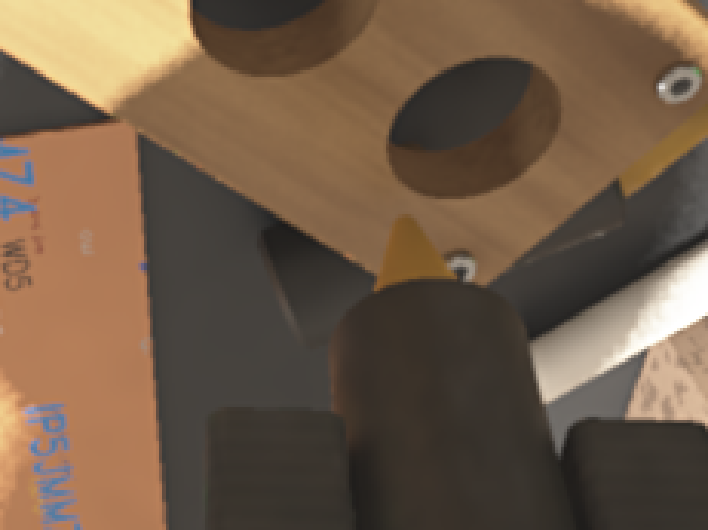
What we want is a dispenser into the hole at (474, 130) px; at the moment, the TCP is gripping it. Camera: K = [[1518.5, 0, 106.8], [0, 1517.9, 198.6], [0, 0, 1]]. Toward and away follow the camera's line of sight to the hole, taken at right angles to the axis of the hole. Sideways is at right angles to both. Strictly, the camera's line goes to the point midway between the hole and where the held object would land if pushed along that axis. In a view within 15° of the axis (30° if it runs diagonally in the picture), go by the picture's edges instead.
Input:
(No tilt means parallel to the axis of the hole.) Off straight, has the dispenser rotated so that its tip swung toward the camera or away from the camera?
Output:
Away from the camera
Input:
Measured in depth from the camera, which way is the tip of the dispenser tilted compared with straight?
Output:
Away from the camera
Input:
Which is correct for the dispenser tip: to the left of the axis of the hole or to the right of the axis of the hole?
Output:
left
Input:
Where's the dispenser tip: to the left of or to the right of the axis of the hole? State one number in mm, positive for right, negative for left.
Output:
-9.4
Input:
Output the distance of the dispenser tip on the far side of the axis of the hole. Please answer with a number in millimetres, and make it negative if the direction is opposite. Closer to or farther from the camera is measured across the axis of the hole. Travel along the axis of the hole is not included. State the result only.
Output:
4.7
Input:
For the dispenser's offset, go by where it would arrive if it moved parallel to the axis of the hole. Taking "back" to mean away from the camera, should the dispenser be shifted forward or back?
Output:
forward
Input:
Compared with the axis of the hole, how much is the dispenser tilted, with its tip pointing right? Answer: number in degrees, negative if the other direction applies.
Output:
9
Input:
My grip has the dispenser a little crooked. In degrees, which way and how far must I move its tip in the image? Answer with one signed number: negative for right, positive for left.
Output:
9°
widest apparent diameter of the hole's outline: 184 px
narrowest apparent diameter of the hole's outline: 130 px
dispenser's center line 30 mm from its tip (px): [446, 462]
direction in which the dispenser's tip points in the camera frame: [0.05, -0.60, 0.80]
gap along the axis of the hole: 2.4 mm
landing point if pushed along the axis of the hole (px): [397, 207]
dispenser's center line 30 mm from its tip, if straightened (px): [519, 474]
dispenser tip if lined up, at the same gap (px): [483, 146]
